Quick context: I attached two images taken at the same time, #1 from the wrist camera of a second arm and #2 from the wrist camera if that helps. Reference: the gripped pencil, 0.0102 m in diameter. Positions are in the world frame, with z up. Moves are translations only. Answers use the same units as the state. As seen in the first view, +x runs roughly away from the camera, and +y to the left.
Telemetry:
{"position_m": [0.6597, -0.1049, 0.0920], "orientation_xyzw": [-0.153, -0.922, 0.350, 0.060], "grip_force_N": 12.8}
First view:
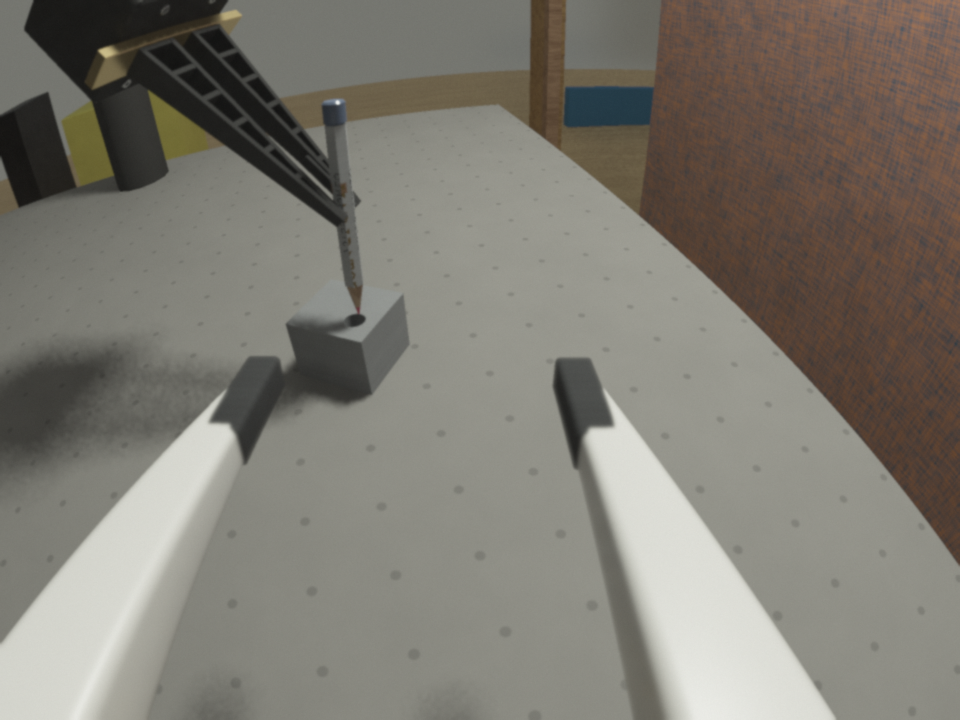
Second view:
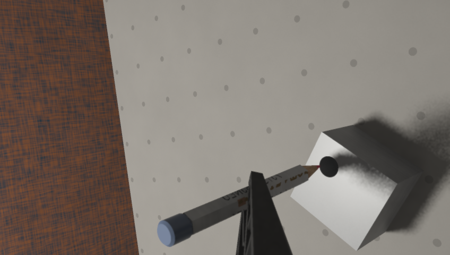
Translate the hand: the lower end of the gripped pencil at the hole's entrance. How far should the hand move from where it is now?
[0.0008, 0.0029, -0.0045]
